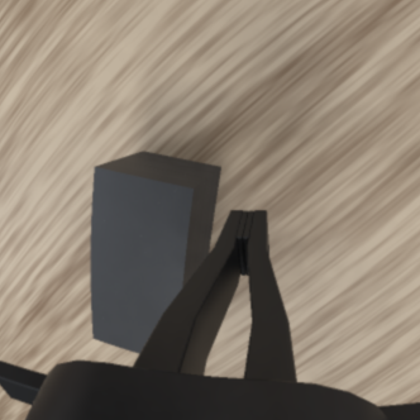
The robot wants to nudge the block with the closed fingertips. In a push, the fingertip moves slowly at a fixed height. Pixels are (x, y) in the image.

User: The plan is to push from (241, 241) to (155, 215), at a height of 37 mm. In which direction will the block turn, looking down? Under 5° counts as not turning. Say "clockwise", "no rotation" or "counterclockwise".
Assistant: counterclockwise
